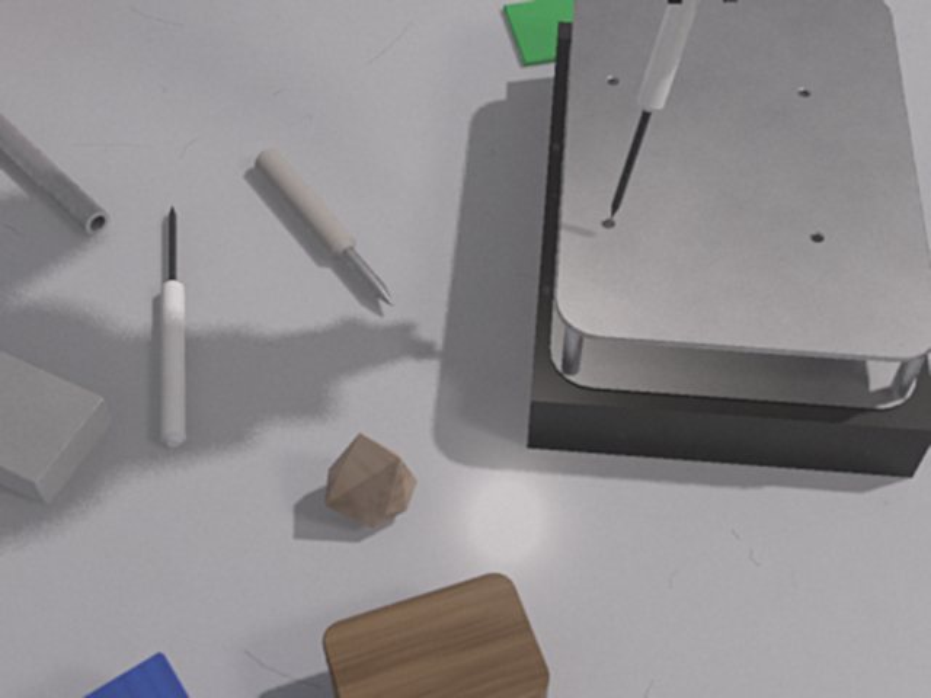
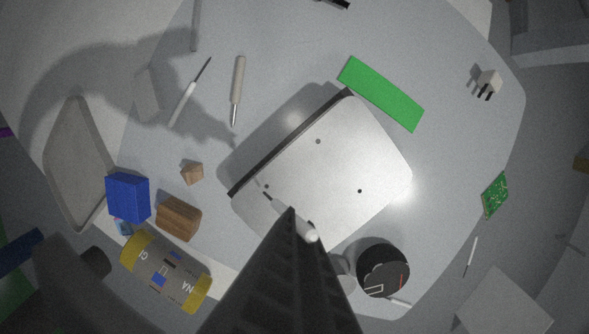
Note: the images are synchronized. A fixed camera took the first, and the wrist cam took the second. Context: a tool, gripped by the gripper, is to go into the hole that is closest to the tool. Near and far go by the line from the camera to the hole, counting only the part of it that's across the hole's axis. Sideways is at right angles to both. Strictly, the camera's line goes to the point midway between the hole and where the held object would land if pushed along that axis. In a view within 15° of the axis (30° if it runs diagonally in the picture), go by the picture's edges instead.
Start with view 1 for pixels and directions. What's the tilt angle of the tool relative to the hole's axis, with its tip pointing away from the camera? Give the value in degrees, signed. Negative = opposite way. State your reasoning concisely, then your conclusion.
If it were straight, the tool would be seen about 42° from end-on
It's seen about 63° from end-on
Its rear end leans 63 - 42 = 21° away from the camera, so its tip points toward the camera
Answer: -21

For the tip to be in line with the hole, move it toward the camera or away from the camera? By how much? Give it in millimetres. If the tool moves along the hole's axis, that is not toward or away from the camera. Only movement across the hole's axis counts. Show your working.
View 1: tip at x=611, y=218, hole at x=607, y=223
View 2: tip at x=263, y=191, hole at x=266, y=186
Let g be the gap along the axis, d the offset away from view 1's camera, and s the offset to the right in view 1
s ≈ 0.7 mm
In view 1 it looks 1.4 mm out along the axis: 0.67 g + 0.75 d = 1.4
In view 2 it looks 5.0 mm out along the axis: 0.32 g - 0.83 d + 0.46 s = 5.0
Solving: g = 5.9 mm, d = -3.4 mm
Answer: 3.4 mm away

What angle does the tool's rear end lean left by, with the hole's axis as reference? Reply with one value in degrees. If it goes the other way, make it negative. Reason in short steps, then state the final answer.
Tip at x=611, y=218
50 mm back along its center line: x=671, y=40
If it were straight, that would be at x=631, y=73
The difference has a component of 36.0 px right
At about 4.28 px/mm, that's 36.0 / 4.28 = 8.4 mm
Its rear end leans asin(8.4 / 50) = 10° that way, so its tip points left
Answer: -10
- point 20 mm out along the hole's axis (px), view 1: x=614, y=170
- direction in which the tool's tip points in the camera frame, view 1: [-0.22, 0.79, 0.57]
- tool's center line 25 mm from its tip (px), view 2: x=271, y=199
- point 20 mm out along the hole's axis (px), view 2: x=263, y=194
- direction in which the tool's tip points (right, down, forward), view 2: [-0.38, -0.12, 0.92]
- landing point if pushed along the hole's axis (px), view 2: x=264, y=189
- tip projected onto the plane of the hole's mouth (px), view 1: x=609, y=232
